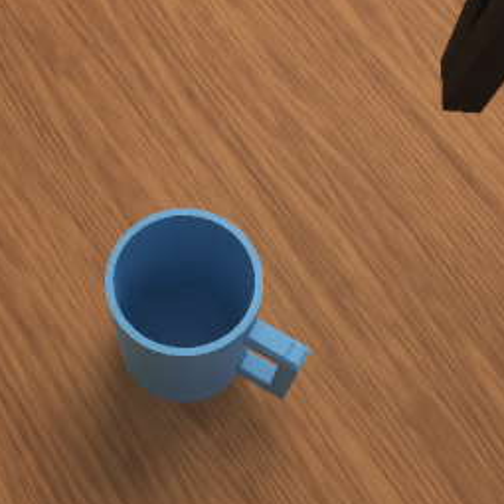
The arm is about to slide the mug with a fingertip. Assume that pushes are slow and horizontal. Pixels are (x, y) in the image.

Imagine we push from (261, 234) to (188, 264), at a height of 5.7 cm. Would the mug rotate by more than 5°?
Yes
